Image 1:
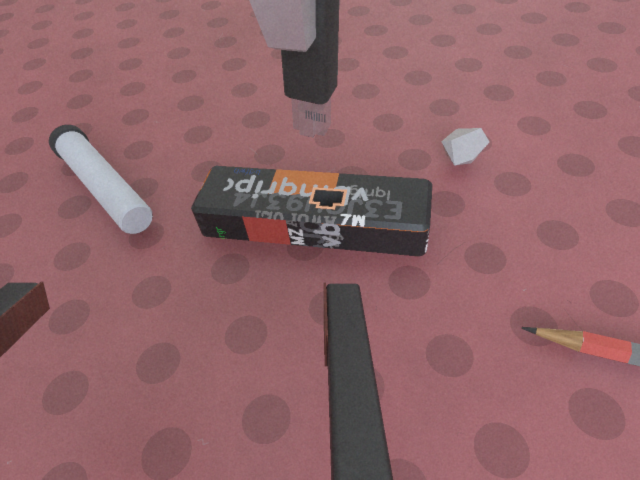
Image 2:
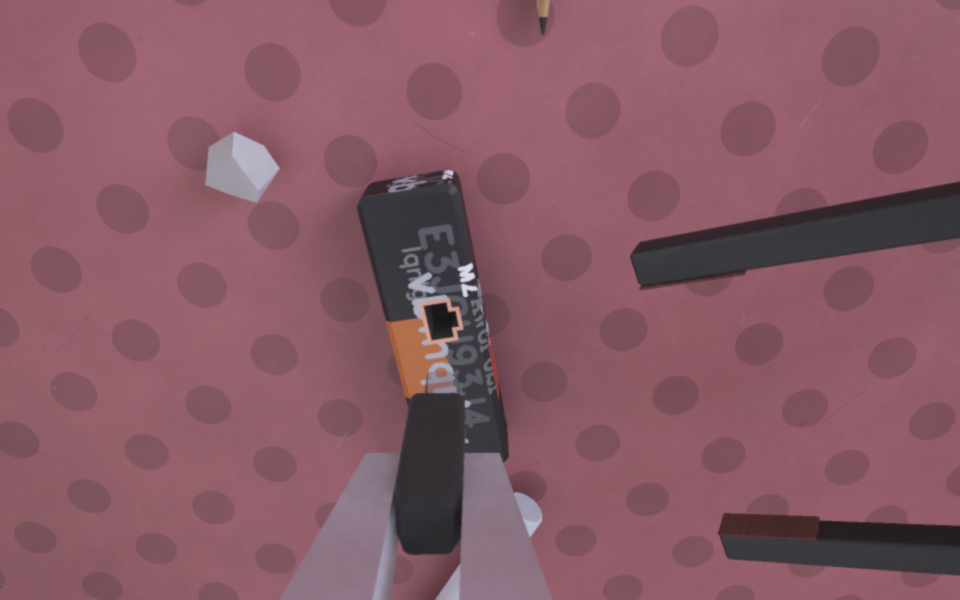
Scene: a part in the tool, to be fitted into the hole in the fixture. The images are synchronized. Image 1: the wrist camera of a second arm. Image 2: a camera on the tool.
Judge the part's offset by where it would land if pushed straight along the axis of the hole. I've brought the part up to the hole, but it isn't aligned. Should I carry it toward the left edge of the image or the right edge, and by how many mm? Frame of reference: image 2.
The left edge, 3 mm
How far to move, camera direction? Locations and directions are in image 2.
2 mm toward the camera.
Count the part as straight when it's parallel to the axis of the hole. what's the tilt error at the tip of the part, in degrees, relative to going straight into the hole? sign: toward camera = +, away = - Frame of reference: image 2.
-5°
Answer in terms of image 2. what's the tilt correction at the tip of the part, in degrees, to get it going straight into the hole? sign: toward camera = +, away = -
+5°
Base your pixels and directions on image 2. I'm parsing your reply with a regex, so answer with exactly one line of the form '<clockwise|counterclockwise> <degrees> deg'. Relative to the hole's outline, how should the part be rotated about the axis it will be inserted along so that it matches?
counterclockwise 10 deg
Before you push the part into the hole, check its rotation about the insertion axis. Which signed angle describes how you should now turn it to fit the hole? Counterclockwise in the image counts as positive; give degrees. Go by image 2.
+10°
